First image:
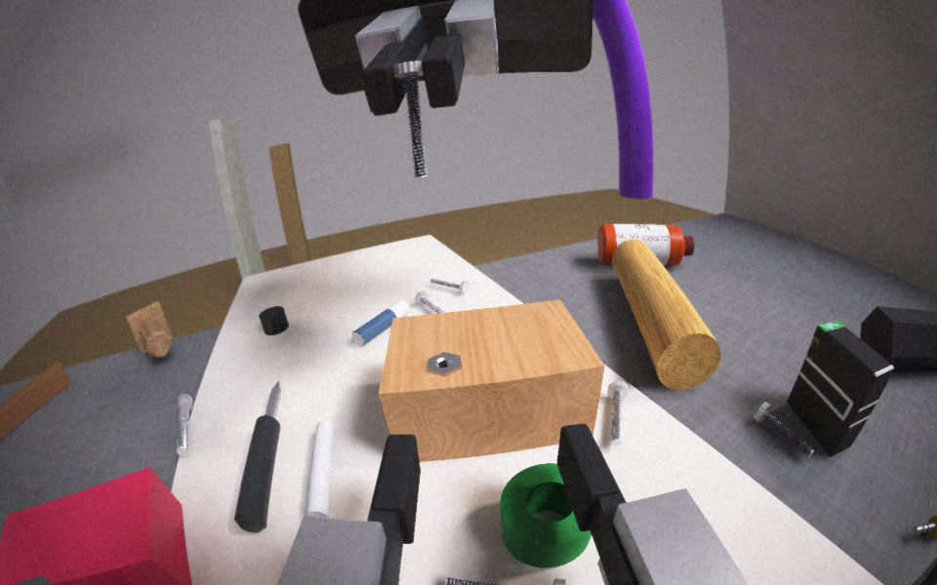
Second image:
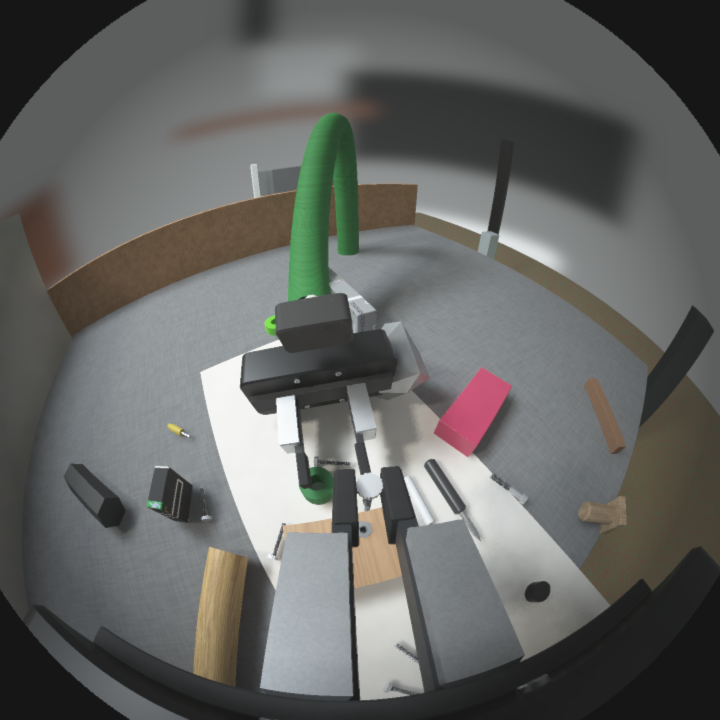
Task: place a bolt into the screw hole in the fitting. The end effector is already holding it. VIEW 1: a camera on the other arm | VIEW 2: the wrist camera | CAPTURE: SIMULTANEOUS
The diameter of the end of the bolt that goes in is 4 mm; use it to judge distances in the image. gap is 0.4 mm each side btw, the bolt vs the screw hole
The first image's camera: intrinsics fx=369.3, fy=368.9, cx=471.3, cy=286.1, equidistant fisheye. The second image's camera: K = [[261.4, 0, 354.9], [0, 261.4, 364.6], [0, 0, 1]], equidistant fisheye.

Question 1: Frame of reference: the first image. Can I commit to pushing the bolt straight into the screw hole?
Yes. It's lined up and straight, so guide it straight in.
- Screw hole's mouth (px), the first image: (444, 362)
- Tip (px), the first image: (420, 177)
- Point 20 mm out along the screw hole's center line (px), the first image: (437, 312)
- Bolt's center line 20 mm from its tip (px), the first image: (413, 108)
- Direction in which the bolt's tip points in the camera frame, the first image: [0.08, 0.91, 0.41]
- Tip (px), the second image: (366, 507)
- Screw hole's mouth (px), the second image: (363, 529)
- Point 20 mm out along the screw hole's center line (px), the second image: (363, 524)
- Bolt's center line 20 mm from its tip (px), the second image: (368, 495)
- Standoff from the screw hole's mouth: 63.3 mm
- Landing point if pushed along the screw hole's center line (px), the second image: (363, 529)
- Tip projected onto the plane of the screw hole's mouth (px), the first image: (444, 362)
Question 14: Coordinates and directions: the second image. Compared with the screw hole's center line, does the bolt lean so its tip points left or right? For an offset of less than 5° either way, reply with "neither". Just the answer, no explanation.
neither
